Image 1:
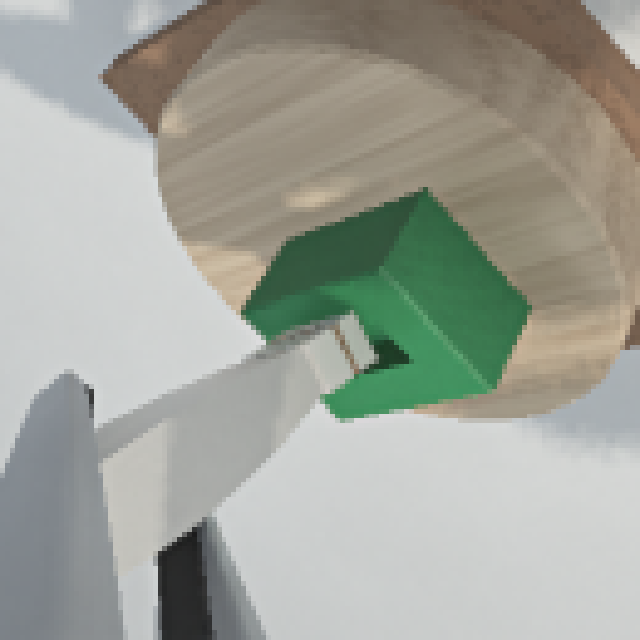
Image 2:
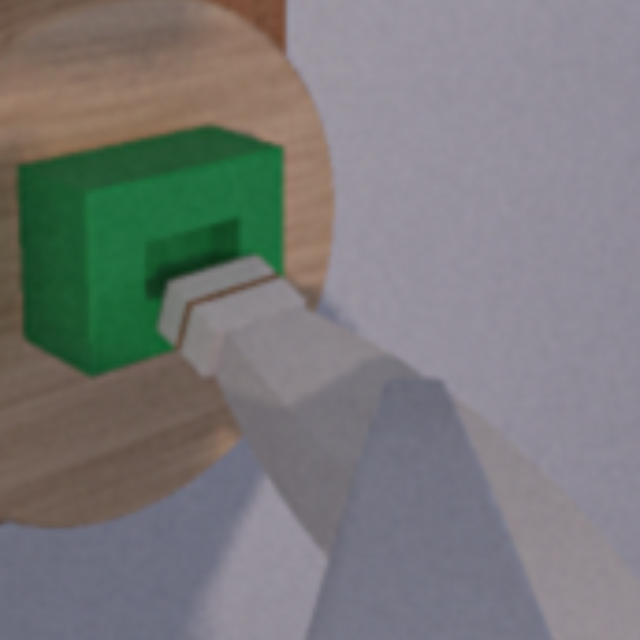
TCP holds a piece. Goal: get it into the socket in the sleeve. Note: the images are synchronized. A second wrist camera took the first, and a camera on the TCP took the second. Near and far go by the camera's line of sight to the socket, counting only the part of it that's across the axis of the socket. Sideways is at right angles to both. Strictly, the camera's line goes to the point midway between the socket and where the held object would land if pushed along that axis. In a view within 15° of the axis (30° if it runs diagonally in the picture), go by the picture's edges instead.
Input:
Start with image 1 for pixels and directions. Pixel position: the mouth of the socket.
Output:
[358, 352]
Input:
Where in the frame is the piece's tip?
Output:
[333, 342]
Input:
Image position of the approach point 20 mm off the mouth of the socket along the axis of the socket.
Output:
[282, 490]
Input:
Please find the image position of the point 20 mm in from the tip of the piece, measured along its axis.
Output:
[213, 424]
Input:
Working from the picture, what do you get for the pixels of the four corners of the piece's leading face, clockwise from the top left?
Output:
[291, 328], [354, 311], [377, 357], [313, 371]
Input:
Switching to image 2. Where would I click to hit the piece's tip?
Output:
[206, 289]
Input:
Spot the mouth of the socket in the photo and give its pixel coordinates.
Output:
[194, 258]
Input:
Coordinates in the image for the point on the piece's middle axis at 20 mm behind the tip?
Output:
[330, 411]
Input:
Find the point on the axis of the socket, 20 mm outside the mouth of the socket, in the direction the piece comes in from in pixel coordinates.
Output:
[322, 312]
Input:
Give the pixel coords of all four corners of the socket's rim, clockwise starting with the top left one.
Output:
[144, 242], [240, 216], [240, 273], [146, 301]
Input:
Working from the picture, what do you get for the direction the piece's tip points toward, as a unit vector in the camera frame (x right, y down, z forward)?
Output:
[-0.66, -0.48, 0.57]
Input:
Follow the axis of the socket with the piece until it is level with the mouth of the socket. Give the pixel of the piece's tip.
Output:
[198, 286]
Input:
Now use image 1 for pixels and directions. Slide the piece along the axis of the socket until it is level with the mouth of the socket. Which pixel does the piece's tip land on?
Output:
[338, 333]
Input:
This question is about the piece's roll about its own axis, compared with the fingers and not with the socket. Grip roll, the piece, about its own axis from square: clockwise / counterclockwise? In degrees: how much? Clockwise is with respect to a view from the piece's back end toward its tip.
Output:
0.3 deg counterclockwise
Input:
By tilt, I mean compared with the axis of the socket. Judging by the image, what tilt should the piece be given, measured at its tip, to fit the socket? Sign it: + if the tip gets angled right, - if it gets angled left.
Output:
-18.7°
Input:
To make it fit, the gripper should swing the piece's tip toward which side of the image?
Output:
Left
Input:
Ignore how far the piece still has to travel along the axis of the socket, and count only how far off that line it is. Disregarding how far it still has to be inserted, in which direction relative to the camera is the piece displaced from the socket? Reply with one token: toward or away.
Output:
toward
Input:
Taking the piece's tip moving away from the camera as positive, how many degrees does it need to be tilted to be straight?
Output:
-9.2°
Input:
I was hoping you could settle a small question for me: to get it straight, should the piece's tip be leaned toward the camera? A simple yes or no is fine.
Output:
Yes
